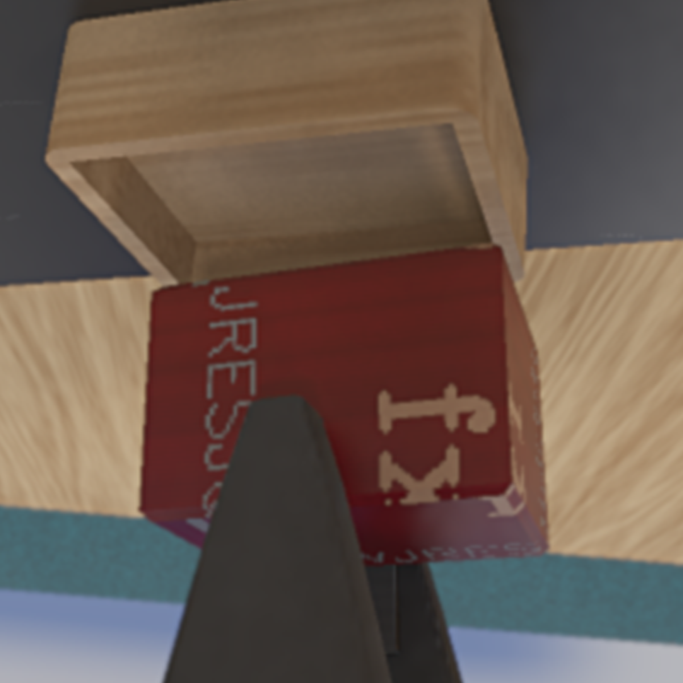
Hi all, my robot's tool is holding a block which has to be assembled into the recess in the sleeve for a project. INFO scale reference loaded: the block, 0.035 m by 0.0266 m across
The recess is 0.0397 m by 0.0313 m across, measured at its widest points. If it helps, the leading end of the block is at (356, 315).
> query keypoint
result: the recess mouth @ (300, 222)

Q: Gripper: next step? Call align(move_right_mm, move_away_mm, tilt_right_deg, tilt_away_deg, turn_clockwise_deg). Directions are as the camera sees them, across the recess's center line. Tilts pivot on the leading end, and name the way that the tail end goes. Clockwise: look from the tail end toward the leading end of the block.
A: align(-6.8, 0.1, -4, 0, 0)
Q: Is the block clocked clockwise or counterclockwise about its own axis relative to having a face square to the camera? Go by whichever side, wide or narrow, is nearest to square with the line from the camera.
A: Counterclockwise
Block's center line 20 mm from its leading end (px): (356, 498)
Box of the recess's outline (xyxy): [68, 122, 504, 295]
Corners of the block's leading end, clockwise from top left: (163, 285), (492, 242), (528, 342), (250, 372)
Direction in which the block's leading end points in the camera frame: [0.00, -0.95, 0.33]
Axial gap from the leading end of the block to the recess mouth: 10.6 mm
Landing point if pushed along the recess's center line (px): (362, 227)
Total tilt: 4.1 degrees
